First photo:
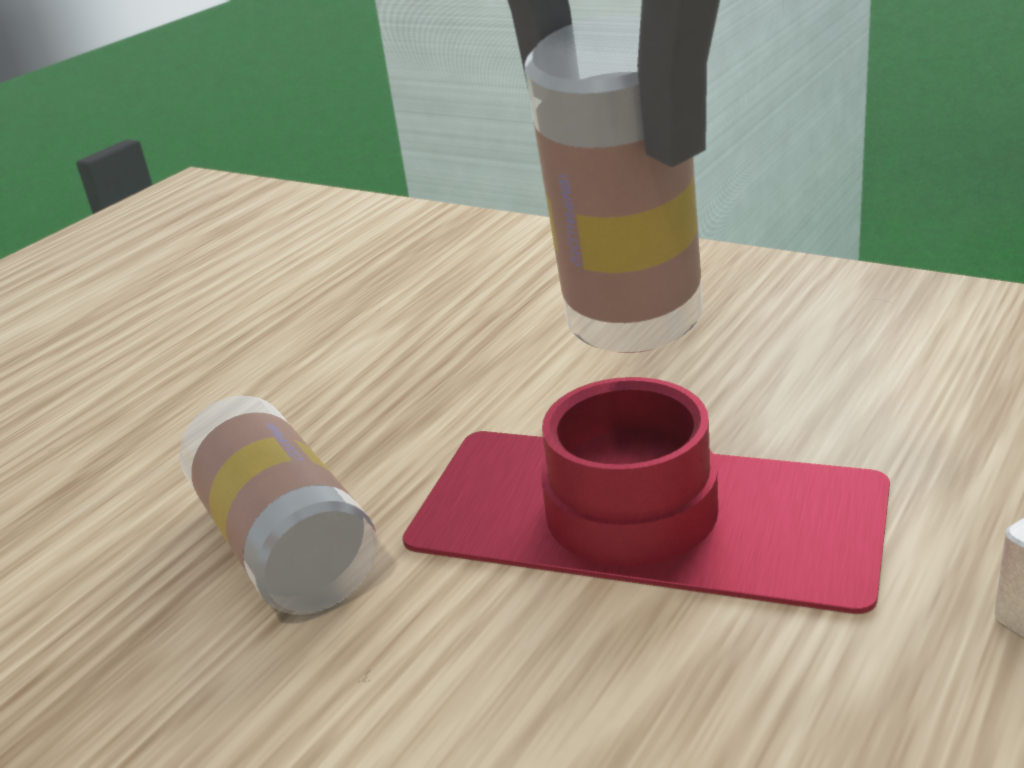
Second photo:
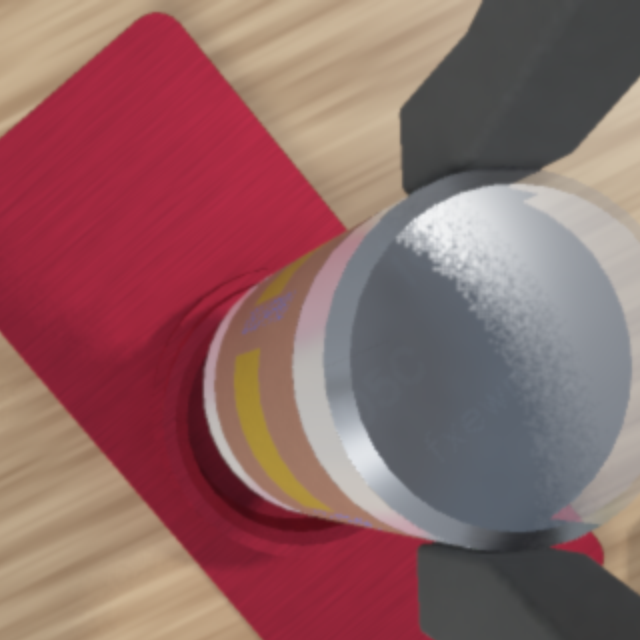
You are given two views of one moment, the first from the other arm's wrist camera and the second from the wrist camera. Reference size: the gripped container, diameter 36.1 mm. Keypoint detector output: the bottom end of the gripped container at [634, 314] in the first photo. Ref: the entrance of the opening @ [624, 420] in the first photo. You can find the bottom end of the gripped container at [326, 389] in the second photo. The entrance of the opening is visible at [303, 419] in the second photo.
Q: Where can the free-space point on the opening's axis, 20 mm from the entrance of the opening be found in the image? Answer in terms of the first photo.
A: [619, 360]

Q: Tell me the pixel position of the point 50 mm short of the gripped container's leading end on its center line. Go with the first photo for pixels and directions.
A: [615, 147]

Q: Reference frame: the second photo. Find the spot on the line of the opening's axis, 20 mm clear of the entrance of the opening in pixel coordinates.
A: [316, 431]

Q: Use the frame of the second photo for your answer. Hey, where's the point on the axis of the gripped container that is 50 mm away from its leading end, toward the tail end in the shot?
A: [433, 372]

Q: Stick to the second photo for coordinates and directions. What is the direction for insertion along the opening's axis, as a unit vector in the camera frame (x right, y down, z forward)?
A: [-0.02, -0.14, 0.99]

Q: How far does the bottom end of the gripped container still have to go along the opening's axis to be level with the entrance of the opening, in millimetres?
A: 37.3 mm

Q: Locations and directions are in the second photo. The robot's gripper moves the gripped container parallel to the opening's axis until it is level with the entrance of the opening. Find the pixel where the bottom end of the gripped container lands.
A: [301, 372]

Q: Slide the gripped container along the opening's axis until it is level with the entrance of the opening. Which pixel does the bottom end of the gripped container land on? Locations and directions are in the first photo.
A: [642, 431]

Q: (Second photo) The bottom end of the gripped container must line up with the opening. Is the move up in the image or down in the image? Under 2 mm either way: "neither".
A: Down

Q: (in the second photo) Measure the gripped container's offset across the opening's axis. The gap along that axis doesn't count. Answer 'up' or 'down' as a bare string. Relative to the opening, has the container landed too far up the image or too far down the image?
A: up

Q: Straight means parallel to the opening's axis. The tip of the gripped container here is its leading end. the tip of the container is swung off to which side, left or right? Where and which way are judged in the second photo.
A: left

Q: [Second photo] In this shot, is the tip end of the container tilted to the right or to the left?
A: It's tilted to the left.

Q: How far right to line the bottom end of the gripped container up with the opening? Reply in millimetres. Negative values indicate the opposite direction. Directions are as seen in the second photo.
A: 0.5

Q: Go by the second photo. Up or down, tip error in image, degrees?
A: Down 6°

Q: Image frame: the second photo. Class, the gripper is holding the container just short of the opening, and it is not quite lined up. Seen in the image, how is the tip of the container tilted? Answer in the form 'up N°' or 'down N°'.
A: down 6°

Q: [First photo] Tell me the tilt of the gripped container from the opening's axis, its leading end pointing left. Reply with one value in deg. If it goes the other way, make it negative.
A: -2

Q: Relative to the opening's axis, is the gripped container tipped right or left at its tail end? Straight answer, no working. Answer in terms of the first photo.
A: Left
